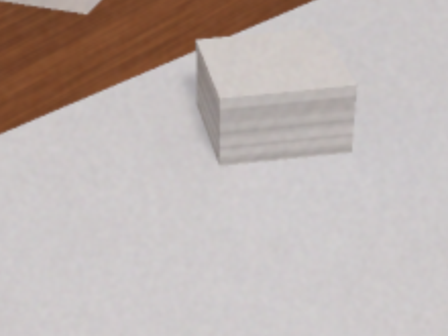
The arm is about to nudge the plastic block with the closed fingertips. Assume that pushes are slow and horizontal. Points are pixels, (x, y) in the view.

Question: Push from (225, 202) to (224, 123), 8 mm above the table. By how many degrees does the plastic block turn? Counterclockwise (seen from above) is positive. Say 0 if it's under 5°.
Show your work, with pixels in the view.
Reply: In the view, it goes mostly up.
The center of mass is at (272, 94). Projected to the push's height, it's at (271, 106).
The push's line passes left of the center of mass.
Pushing up, left of the center of mass, turns it clockwise.
Answer: -19
